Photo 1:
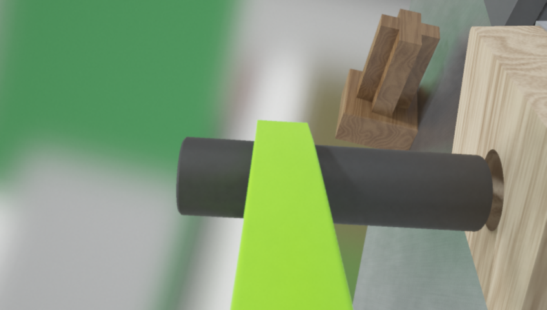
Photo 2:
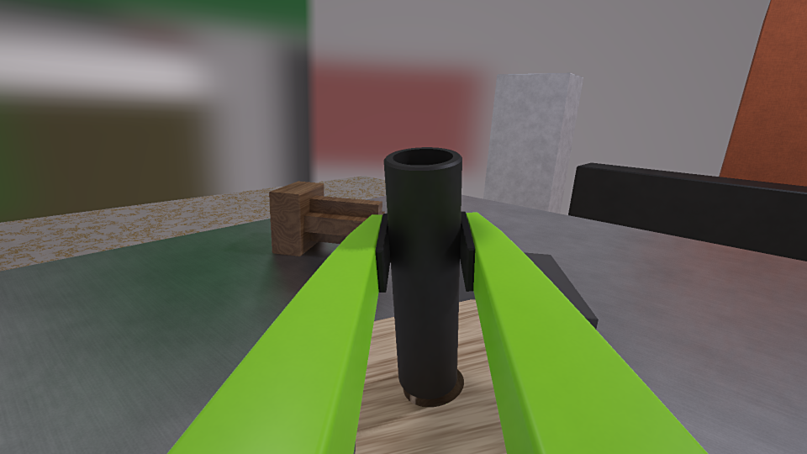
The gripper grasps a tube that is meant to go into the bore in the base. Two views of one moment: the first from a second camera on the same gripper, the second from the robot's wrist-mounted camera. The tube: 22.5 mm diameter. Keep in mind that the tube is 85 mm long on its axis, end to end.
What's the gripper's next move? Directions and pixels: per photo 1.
Swing the tube's back end 11° further from the camera, pivoting on its tip. Move the tube 1 mm toward the top of the picture and 1 mm nearer to the camera. Then push it straight in.
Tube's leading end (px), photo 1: (474, 193)
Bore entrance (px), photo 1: (491, 190)
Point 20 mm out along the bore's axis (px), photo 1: (420, 187)
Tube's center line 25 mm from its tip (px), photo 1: (390, 188)
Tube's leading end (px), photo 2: (427, 374)
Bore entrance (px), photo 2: (433, 383)
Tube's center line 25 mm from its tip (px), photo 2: (426, 323)
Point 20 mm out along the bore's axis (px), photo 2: (424, 339)
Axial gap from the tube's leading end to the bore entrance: 4 mm
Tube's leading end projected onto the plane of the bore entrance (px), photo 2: (429, 384)
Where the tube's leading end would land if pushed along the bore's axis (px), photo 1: (490, 193)
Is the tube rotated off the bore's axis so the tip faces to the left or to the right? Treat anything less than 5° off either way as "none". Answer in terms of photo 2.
Left
